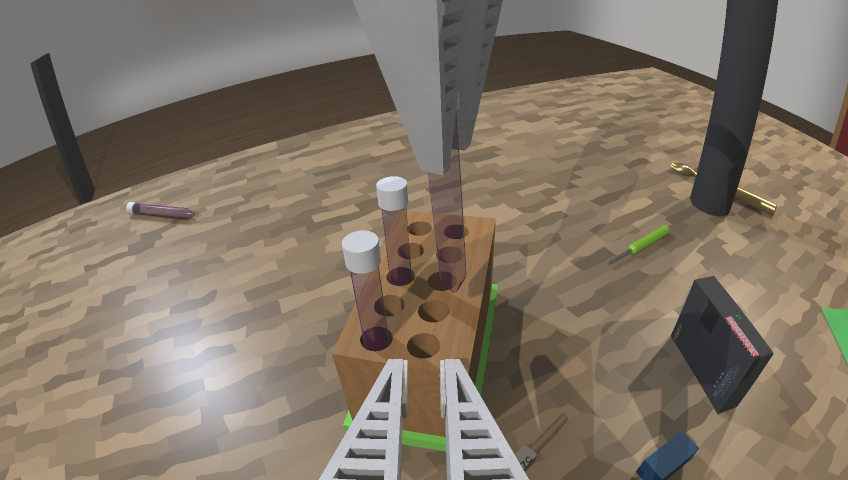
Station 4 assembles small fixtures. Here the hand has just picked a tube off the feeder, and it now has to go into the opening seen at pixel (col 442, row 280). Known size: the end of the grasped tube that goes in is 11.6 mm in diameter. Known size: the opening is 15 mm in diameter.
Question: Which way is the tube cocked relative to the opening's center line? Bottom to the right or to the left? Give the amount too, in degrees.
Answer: right, 3 degrees
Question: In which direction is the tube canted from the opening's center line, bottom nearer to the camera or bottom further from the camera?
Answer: further
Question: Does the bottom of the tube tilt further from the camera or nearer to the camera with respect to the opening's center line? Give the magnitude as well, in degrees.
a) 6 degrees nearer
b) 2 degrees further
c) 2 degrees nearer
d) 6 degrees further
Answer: d
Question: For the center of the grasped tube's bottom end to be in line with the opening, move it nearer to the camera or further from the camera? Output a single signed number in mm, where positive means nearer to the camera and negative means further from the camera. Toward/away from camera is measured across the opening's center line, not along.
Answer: -25.4
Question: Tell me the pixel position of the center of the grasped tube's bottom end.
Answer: [454, 290]
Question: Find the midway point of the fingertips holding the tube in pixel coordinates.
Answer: [447, 156]
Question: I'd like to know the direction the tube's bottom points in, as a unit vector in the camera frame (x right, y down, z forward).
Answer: [0.10, 0.74, 0.67]
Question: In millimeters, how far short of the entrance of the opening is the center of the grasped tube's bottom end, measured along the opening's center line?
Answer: 16.6 mm
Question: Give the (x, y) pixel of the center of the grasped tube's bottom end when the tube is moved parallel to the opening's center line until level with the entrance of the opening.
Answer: [454, 316]
